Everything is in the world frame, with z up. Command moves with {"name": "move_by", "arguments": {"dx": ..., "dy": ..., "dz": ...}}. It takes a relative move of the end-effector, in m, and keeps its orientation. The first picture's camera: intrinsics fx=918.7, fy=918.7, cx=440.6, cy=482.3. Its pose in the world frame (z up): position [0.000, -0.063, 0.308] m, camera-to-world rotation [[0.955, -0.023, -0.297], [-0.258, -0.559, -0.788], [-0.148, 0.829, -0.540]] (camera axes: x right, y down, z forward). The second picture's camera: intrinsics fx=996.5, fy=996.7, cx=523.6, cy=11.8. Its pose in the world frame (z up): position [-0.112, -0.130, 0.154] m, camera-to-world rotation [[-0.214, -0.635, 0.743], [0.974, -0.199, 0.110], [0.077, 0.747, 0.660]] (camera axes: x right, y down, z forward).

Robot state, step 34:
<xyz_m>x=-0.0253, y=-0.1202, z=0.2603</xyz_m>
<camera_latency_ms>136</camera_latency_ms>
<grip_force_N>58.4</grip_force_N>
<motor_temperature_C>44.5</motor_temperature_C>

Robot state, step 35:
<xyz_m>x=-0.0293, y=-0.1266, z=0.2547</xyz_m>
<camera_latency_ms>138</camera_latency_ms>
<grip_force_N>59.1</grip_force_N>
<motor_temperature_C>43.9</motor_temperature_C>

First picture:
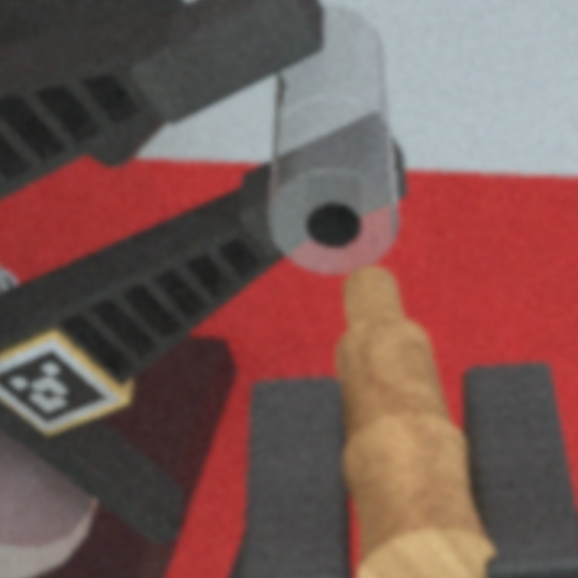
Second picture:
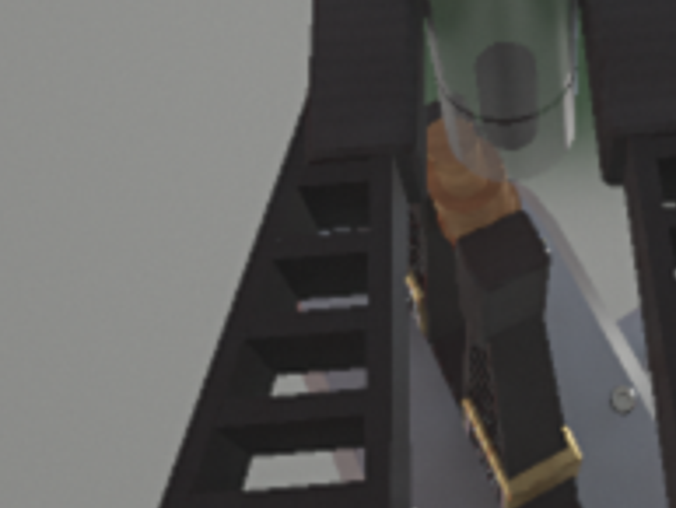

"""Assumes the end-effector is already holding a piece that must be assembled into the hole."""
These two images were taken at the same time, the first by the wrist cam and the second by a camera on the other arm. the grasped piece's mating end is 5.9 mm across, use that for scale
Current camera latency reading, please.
138 ms

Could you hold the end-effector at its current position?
{"name": "move_by", "arguments": {"dx": 0.0000, "dy": 0.0000, "dz": 0.0000}}

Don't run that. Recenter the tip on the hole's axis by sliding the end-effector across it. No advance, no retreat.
{"name": "move_by", "arguments": {"dx": -0.0016, "dy": 0.0066, "dz": 0.0004}}

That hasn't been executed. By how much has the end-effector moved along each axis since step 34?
x=-0.0040, y=-0.0064, z=-0.0056

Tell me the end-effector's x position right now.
-0.0293
